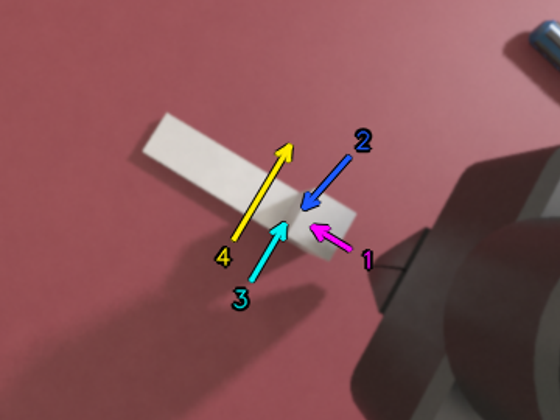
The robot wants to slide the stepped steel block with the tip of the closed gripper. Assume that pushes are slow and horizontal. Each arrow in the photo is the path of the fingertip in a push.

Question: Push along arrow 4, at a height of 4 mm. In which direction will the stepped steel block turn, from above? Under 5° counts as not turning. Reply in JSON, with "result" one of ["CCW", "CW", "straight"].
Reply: {"result": "CW"}
